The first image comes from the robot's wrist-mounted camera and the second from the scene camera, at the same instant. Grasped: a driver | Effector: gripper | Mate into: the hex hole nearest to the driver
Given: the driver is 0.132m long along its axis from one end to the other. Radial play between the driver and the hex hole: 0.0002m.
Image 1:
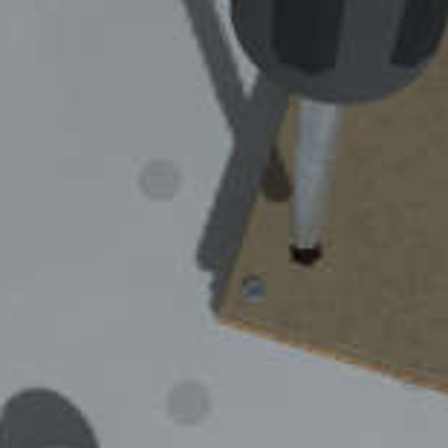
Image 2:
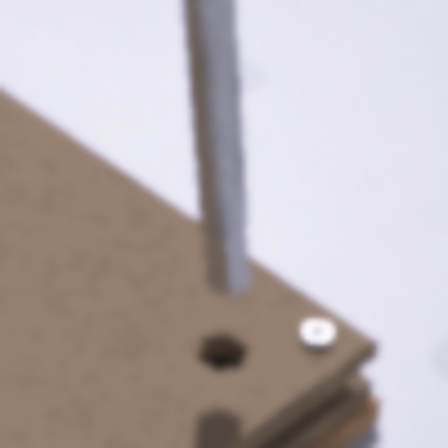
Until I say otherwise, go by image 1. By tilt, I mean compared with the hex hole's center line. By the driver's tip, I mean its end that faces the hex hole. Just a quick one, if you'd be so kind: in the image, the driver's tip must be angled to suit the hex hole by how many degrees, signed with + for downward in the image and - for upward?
-8°

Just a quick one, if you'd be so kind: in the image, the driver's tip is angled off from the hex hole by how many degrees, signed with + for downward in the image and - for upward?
+8°

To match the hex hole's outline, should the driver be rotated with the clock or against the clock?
with

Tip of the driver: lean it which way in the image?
Right

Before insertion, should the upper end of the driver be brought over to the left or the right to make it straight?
left
